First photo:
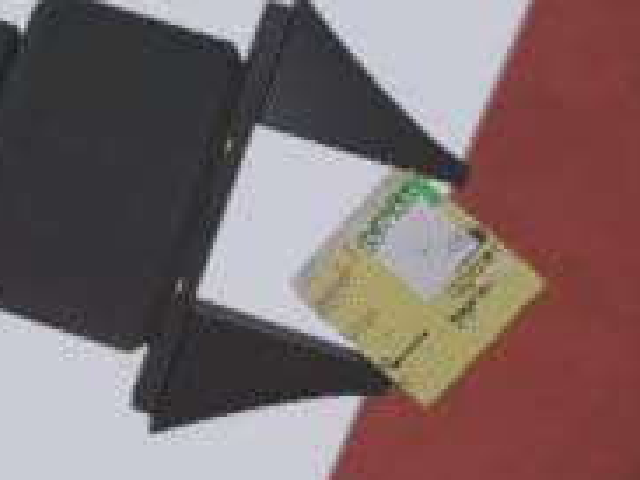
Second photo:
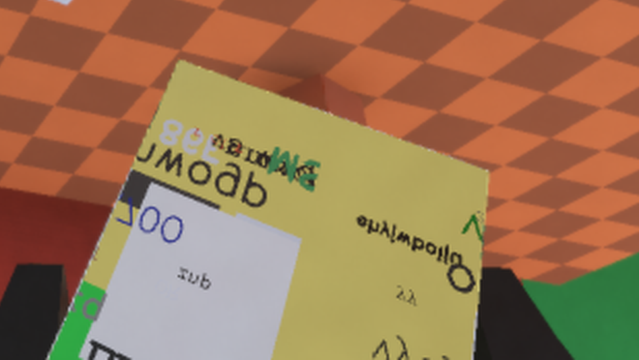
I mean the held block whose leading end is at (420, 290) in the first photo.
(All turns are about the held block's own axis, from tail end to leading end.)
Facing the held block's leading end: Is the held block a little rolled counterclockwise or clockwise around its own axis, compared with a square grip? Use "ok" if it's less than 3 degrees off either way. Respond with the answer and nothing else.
Clockwise
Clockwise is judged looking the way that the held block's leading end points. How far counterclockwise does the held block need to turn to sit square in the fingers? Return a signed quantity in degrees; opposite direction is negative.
-23
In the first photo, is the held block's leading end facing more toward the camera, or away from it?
Toward
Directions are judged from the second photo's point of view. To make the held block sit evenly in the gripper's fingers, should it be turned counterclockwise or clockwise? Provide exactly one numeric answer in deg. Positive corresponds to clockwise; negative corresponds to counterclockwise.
-23
